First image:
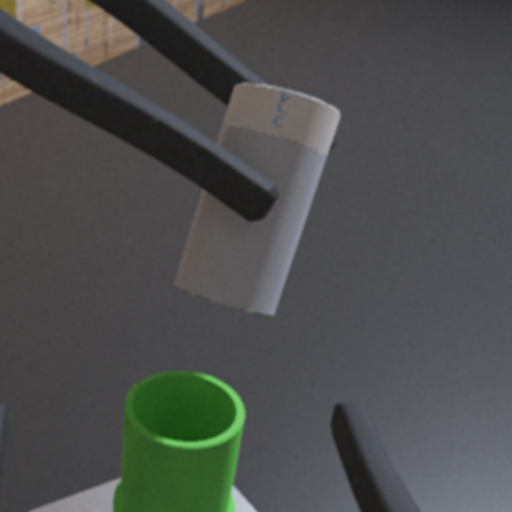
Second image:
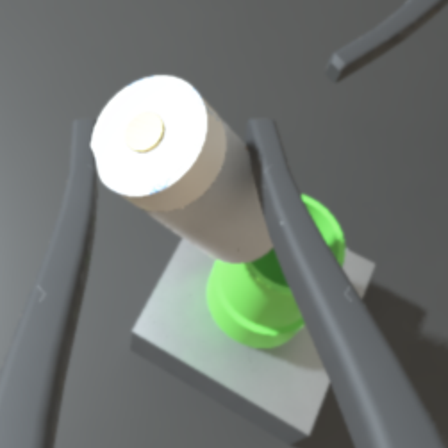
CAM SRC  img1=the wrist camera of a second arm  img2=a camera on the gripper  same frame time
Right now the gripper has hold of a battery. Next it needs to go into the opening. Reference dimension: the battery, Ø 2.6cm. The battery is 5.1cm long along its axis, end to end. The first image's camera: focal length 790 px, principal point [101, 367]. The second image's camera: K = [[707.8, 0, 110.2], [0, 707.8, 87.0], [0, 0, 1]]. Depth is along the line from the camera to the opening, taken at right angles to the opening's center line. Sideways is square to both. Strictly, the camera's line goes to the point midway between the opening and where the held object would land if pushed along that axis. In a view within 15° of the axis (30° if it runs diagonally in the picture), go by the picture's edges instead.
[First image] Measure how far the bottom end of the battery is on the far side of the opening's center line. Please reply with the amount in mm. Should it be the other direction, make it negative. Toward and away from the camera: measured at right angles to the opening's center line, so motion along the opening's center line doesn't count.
16.8
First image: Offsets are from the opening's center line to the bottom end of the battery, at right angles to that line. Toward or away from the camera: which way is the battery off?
Away from the camera
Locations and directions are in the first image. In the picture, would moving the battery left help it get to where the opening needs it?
Yes
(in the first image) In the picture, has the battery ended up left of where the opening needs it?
No
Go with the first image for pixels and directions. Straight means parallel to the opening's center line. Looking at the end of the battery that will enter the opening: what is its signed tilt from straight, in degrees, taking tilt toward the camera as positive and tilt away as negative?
28°
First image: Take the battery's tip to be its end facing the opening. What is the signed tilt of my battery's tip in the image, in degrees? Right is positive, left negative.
-11°
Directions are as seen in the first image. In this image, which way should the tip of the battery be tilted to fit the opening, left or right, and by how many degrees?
Right, 11 degrees
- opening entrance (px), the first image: [184, 406]
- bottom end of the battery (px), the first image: [222, 301]
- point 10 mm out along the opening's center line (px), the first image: [187, 375]
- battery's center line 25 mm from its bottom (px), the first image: [254, 203]
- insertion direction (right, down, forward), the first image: [-0.02, 0.79, 0.61]
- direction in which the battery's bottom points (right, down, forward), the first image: [-0.28, 0.94, 0.18]
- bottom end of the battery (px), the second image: [238, 213]
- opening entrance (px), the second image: [291, 241]
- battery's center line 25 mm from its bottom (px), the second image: [197, 177]
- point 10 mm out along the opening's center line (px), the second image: [299, 228]
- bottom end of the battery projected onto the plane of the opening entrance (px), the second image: [226, 243]
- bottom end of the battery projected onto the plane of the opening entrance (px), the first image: [213, 369]
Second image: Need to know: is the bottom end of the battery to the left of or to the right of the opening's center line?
left
